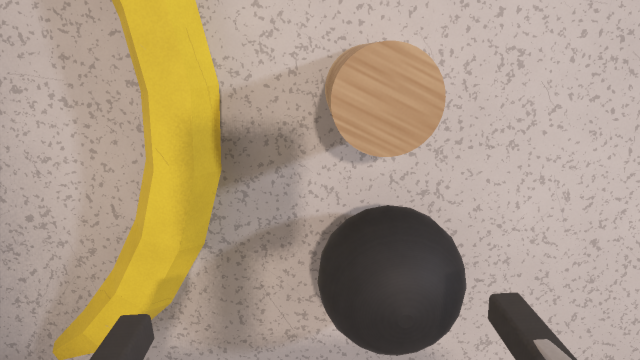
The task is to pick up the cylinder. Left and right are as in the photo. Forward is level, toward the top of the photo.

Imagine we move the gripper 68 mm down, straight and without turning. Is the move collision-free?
No.

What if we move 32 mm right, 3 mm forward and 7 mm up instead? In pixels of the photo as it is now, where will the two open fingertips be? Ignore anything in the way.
(280, 330) and (634, 309)

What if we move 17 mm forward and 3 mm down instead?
(149, 259) and (490, 239)

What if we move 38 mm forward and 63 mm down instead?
(201, 131) and (429, 119)
